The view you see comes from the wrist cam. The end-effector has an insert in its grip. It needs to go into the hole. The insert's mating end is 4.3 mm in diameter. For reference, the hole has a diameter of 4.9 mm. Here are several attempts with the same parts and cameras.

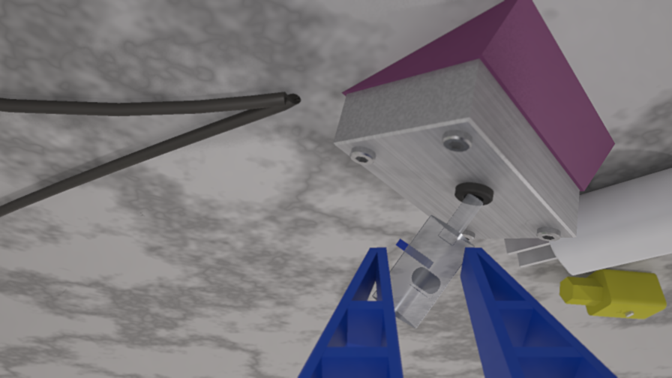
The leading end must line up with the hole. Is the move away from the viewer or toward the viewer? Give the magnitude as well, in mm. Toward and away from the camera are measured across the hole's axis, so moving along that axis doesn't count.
Away, 3 mm
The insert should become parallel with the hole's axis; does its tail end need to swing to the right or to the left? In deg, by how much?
Right, 26.0°
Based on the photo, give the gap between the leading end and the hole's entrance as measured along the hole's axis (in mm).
1 mm

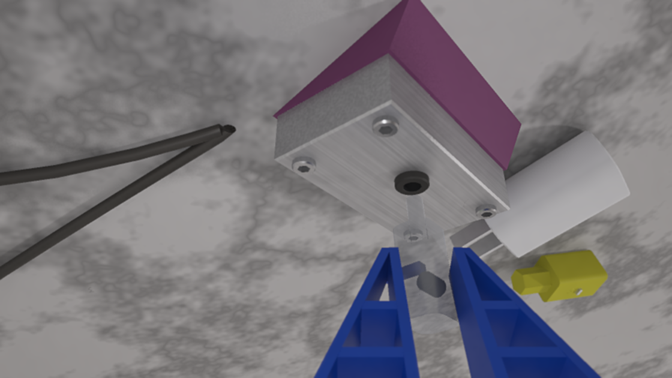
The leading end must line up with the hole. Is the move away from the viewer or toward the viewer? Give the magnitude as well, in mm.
Away, 1 mm
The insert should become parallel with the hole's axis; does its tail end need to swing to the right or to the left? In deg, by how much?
Left, 2.2°
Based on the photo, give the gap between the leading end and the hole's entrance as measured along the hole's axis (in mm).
4 mm

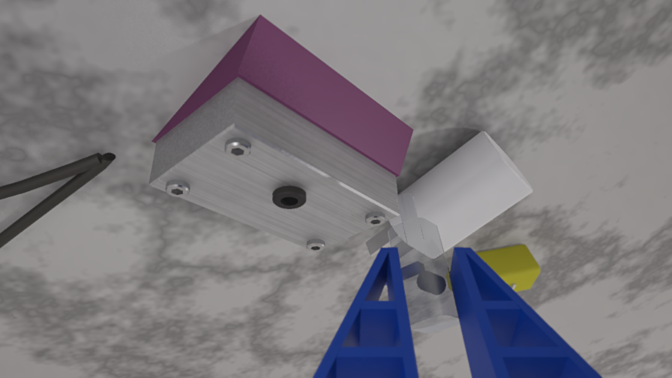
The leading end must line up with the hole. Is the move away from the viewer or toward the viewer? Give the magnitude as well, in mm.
Away, 7 mm
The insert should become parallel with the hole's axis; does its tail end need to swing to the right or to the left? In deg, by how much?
Left, 5.8°
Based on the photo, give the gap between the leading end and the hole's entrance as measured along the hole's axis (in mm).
4 mm

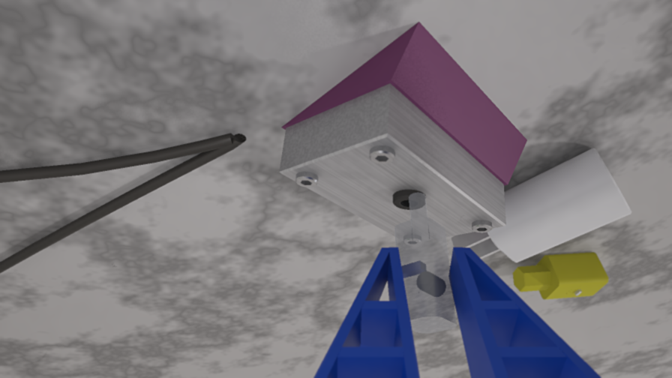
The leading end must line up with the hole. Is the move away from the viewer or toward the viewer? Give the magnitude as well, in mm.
Away, 11 mm
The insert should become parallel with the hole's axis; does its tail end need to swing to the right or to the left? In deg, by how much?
Left, 5.5°
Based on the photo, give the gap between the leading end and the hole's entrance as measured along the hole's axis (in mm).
3 mm

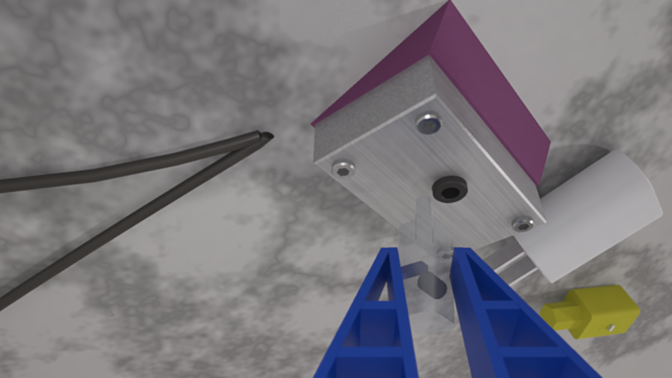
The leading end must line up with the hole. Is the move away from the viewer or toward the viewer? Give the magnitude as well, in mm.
Away, 2 mm
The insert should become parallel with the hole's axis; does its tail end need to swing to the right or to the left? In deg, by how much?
Right, 4.8°
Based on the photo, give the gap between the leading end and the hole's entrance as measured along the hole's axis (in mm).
3 mm

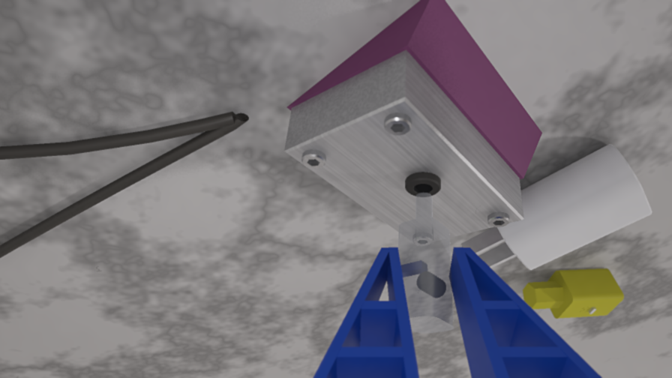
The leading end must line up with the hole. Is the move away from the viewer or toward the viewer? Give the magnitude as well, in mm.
0 mm
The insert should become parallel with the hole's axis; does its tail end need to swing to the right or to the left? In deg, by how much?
Left, 0.6°
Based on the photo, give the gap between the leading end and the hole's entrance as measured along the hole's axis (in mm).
2 mm

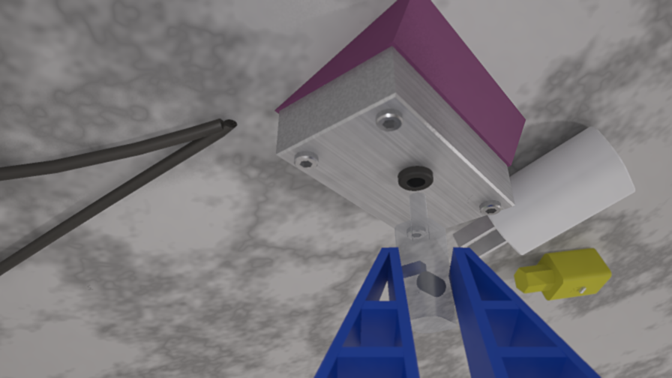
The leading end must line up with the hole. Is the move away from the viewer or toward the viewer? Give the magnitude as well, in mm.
0 mm
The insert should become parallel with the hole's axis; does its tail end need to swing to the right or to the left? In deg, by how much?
0.0°
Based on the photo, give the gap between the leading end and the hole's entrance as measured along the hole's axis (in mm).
4 mm

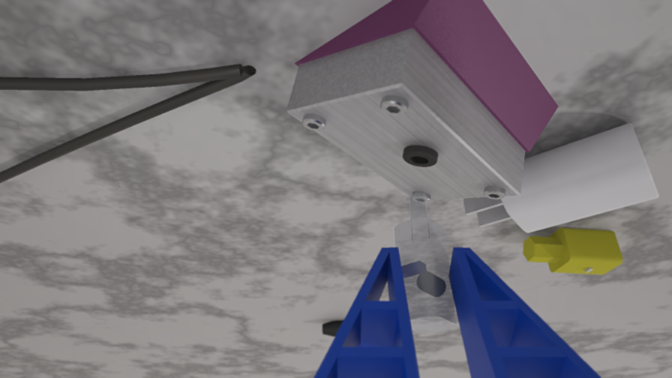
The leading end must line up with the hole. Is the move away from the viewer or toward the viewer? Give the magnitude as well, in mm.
0 mm
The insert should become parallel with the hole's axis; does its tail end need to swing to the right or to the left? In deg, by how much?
Left, 12.9°
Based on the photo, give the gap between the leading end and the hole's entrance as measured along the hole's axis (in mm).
10 mm
